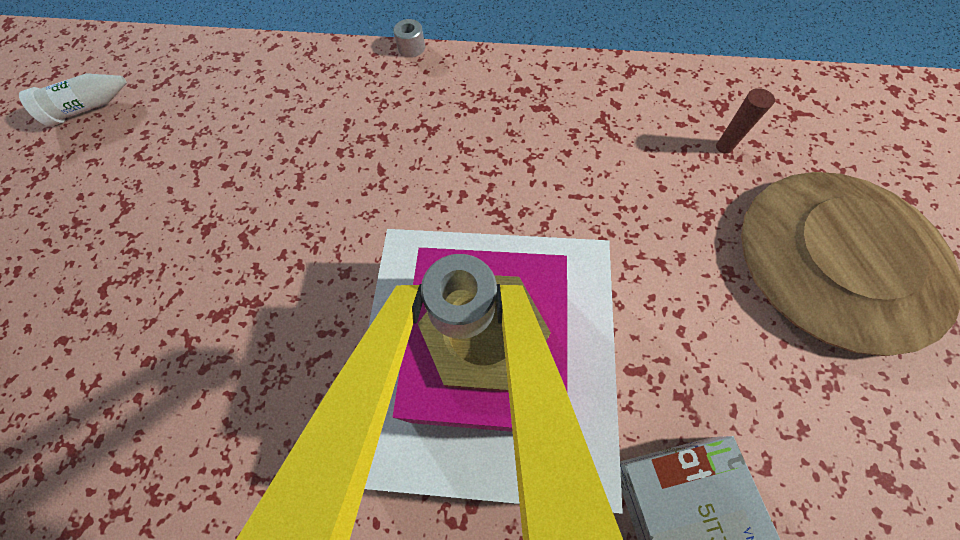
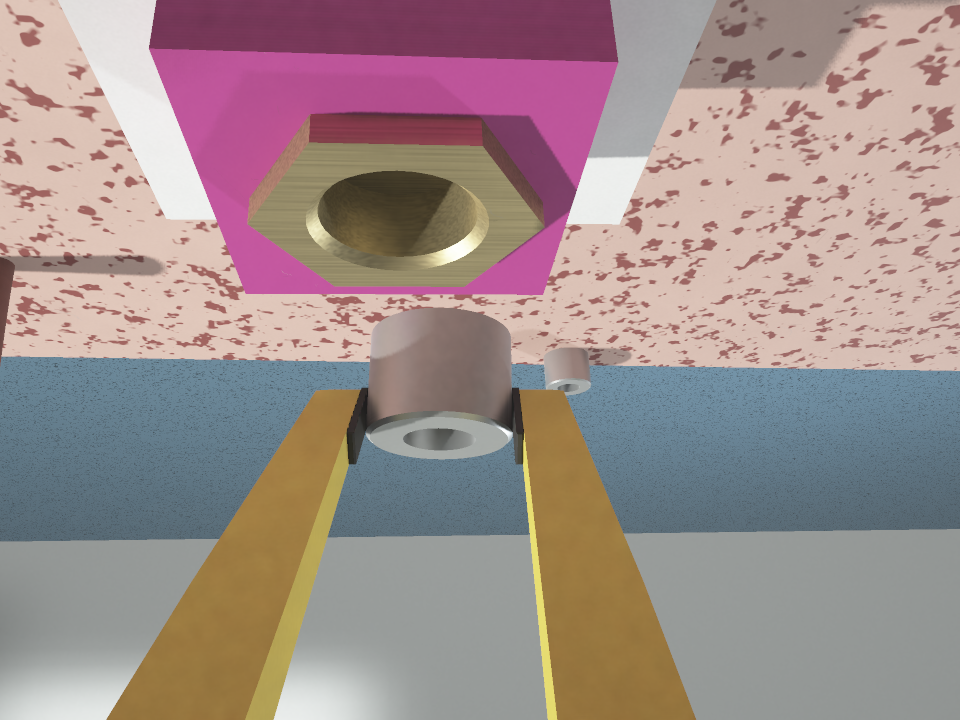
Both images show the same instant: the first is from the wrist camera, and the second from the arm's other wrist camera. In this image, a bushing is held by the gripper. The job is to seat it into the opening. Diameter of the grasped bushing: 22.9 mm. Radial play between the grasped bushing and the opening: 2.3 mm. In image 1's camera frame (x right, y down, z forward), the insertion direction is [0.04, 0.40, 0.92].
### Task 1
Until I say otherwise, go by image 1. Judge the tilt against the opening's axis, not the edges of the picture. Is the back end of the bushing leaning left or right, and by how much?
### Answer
Right, 2°

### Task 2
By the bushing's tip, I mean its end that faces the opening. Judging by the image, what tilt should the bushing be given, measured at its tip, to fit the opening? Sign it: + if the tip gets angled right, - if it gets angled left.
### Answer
2°

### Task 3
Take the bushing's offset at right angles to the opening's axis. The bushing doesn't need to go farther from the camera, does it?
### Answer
No, it doesn't.

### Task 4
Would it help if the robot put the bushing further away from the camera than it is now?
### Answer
No
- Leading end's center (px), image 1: (461, 305)
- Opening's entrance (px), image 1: (483, 328)
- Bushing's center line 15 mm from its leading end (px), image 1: (459, 290)
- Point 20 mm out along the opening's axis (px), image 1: (481, 312)
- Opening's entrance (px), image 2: (398, 225)
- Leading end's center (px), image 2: (441, 339)
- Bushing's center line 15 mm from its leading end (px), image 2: (439, 425)
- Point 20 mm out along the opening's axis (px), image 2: (398, 331)
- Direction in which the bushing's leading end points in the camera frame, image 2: [0.00, -0.92, 0.40]
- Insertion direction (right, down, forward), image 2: [-0.04, -0.92, 0.39]
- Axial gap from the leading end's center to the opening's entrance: 20.6 mm
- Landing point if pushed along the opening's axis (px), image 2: (439, 231)
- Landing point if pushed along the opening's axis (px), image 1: (465, 322)

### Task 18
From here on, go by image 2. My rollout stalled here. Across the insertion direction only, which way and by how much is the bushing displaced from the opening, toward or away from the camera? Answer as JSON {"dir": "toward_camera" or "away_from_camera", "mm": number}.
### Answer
{"dir": "away_from_camera", "mm": 1.8}

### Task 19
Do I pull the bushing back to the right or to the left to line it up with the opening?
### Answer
left

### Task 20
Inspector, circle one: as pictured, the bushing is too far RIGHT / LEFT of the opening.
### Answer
Right
